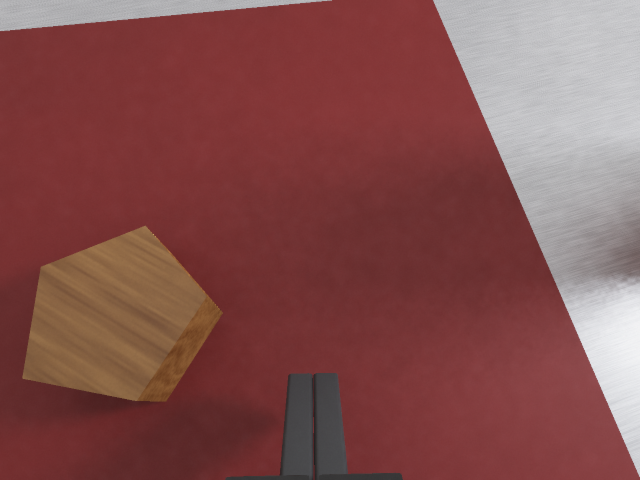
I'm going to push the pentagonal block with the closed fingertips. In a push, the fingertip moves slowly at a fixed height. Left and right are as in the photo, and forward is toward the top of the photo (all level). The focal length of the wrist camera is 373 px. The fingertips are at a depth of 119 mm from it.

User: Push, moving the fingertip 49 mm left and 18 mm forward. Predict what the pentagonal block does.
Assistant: It slides along with almost no turn.

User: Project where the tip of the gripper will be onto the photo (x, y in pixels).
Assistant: (167, 332)
